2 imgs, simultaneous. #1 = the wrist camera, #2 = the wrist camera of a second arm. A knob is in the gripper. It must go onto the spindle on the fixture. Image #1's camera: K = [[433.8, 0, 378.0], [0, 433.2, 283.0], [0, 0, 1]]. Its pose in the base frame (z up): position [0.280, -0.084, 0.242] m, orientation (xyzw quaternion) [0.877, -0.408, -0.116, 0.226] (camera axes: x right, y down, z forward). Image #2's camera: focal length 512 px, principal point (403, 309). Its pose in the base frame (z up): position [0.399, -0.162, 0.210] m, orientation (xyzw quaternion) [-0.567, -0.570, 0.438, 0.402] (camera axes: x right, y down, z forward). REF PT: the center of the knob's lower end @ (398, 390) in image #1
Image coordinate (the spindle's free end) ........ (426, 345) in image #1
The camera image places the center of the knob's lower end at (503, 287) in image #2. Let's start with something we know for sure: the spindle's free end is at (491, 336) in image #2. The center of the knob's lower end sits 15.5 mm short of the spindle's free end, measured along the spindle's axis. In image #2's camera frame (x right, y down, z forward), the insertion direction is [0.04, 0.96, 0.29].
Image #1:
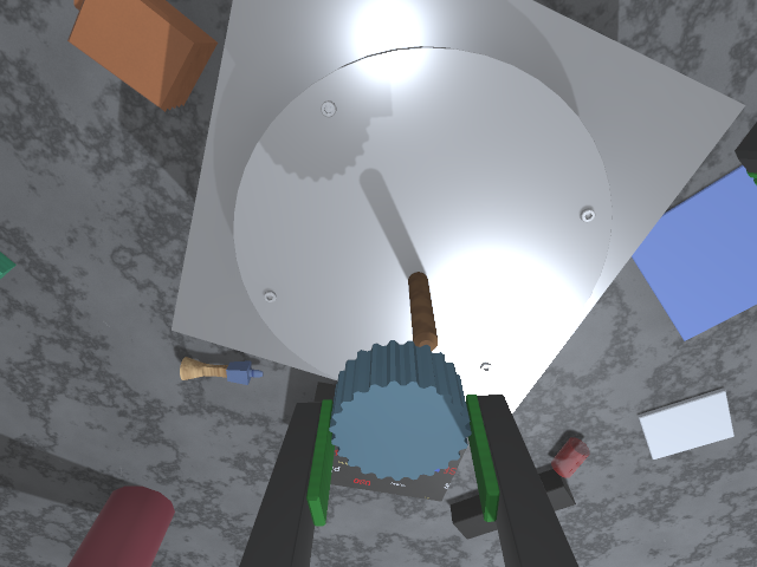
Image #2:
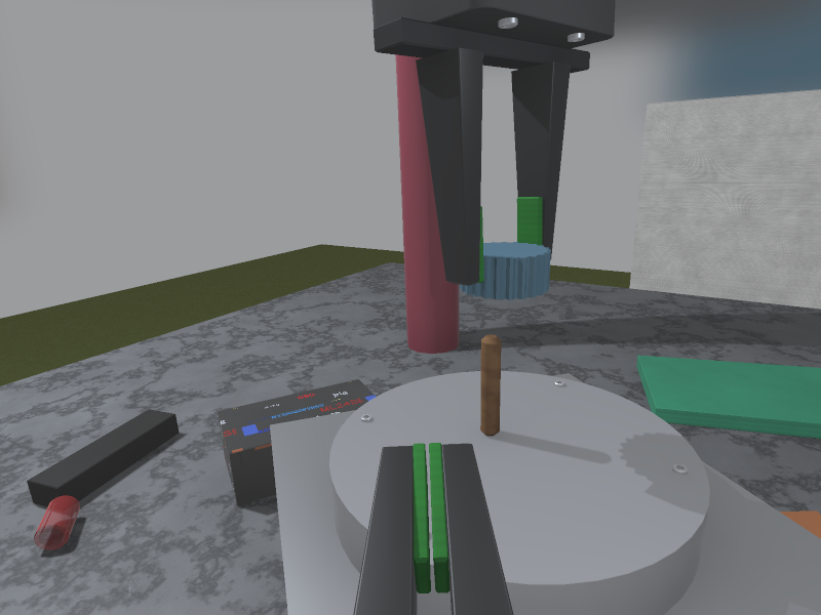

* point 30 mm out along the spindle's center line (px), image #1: (437, 433)
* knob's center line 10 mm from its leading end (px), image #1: (399, 422)
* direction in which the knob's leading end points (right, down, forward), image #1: [0.02, -0.49, 0.87]
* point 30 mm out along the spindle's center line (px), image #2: (492, 250)
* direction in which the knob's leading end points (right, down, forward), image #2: [0.03, 0.95, 0.30]
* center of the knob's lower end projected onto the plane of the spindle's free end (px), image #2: (502, 330)
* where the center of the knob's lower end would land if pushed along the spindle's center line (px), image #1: (397, 350)
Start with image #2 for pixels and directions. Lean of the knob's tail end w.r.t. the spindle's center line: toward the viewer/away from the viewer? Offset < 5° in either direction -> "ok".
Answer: ok
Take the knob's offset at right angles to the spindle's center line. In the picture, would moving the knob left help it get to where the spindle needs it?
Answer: Yes
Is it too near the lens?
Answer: No
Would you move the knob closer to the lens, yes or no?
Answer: Yes
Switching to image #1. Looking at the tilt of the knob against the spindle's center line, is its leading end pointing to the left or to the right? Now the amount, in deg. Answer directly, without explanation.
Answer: 0°
